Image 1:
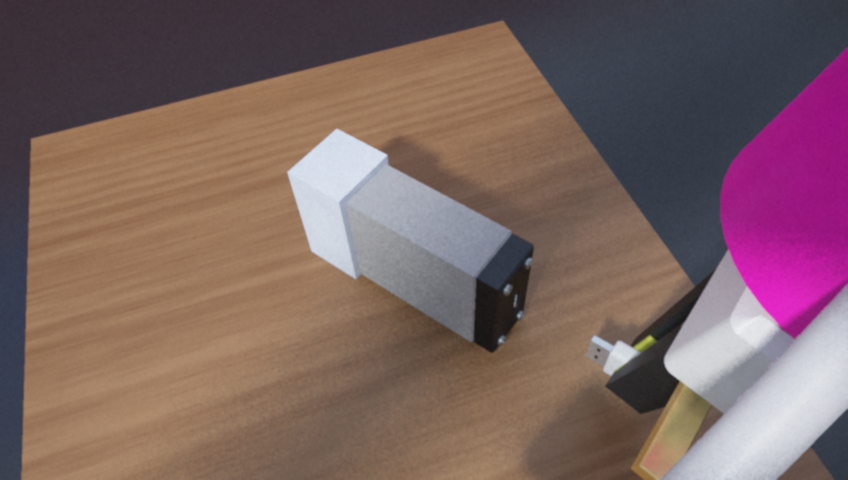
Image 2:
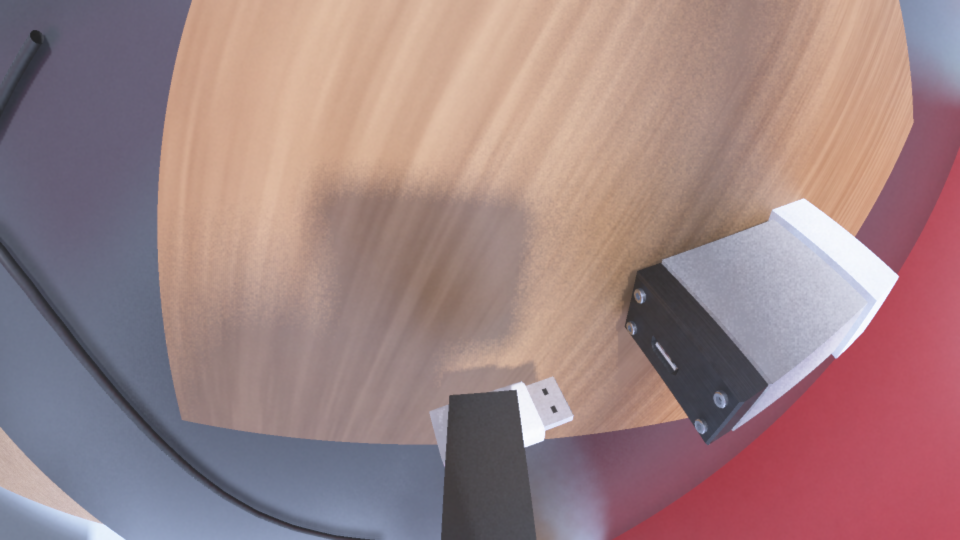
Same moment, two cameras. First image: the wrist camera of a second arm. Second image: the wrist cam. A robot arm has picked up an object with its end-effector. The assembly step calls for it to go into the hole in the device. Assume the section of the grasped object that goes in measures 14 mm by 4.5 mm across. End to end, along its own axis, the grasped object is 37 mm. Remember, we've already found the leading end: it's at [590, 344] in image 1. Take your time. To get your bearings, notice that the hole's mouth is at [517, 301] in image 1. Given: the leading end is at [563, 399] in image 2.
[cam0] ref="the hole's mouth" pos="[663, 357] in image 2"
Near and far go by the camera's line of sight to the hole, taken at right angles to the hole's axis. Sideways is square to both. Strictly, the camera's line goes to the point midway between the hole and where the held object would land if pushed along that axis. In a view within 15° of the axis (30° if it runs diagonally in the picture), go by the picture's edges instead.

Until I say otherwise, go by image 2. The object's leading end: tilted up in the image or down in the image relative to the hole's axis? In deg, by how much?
0 degrees
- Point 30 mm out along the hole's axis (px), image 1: [579, 336]
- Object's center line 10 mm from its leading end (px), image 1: [612, 356]
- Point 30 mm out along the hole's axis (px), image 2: [579, 393]
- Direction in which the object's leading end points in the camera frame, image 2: [0.95, -0.27, 0.14]
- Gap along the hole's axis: 35 mm
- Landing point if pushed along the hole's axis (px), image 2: [663, 356]
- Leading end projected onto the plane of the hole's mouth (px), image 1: [516, 301]
